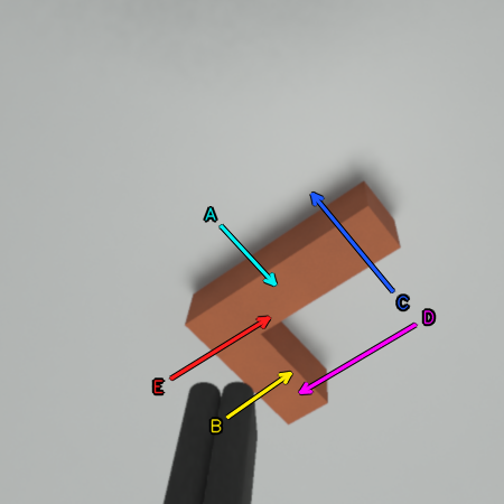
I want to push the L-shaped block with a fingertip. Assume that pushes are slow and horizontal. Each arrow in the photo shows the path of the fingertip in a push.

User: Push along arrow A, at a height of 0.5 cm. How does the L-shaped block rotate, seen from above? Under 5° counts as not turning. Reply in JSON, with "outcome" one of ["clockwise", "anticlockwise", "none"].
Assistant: {"outcome": "none"}
